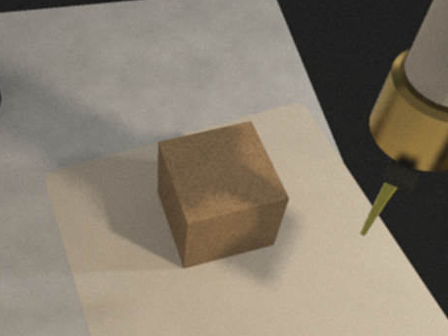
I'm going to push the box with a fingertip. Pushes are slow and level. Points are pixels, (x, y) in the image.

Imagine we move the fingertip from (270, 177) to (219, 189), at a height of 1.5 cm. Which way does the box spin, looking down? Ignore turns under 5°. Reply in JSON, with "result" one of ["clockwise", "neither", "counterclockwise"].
{"result": "counterclockwise"}
